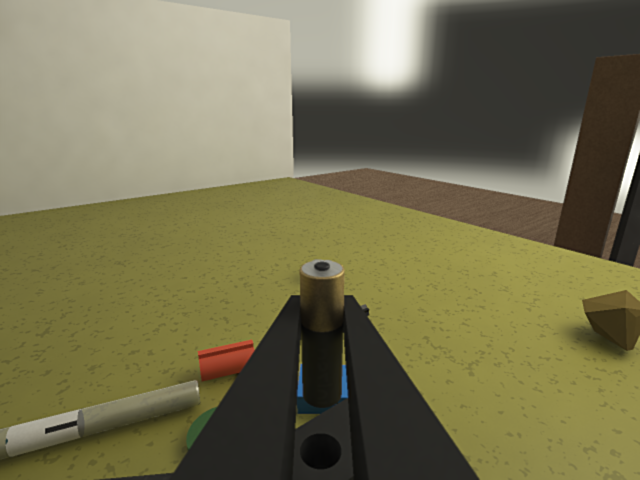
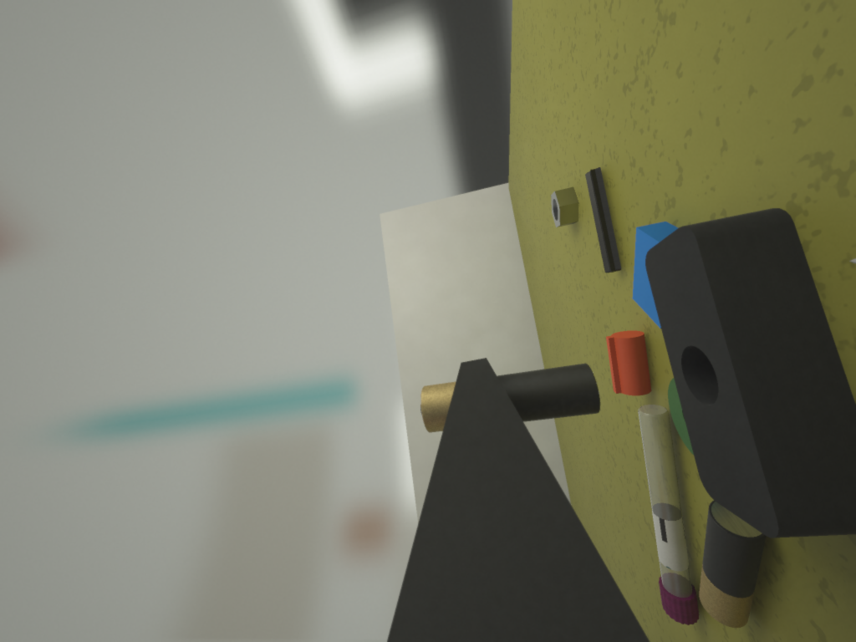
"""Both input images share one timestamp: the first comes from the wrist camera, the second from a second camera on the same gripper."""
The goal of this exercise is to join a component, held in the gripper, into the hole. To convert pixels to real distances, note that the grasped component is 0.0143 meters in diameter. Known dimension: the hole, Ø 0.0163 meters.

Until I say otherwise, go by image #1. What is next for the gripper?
It's lined up and straight, so slide it straight in.
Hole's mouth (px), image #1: (320, 450)
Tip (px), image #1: (322, 393)
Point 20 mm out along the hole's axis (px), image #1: (320, 410)
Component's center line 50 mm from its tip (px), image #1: (322, 268)
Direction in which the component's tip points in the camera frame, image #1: [0.00, 0.94, 0.34]
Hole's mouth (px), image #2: (698, 374)
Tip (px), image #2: (592, 387)
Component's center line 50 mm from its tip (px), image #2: (426, 408)
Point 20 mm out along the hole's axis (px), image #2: (620, 384)
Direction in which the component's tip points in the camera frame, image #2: [0.97, -0.18, -0.18]
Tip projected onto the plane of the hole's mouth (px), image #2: (699, 374)
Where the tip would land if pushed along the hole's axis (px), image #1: (322, 451)
